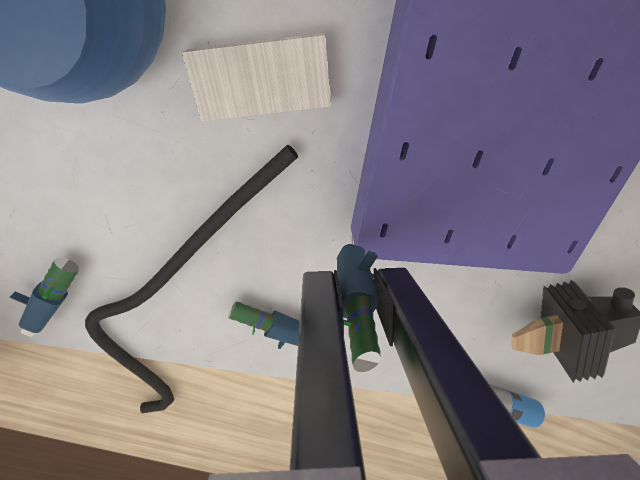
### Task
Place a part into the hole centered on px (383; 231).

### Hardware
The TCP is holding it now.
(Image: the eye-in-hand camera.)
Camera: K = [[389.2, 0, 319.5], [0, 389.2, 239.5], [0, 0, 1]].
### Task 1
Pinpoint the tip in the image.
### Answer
(348, 240)

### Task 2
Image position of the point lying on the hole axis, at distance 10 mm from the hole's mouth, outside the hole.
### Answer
(388, 245)

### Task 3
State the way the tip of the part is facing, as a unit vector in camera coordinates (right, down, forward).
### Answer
[-0.03, -0.62, 0.79]

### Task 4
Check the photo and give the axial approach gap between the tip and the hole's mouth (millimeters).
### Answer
1

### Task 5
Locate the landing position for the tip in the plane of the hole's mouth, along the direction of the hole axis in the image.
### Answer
(348, 238)

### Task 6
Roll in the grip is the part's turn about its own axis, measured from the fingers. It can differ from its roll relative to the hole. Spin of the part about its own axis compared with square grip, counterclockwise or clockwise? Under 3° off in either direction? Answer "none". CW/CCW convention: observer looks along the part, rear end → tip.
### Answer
clockwise

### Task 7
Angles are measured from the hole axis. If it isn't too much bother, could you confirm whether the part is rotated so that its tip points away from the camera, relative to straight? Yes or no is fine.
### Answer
No

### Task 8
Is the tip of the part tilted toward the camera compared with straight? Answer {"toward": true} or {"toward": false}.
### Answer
{"toward": true}

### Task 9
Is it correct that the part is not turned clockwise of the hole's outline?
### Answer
No

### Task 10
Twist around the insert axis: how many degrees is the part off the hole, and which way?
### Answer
15°, clockwise

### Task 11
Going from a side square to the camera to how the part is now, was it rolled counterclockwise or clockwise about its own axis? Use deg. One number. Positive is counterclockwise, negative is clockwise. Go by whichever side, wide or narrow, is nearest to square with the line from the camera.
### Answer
-32

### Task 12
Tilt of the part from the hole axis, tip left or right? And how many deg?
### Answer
1° right

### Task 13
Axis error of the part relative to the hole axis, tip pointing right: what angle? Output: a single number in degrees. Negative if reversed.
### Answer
+1
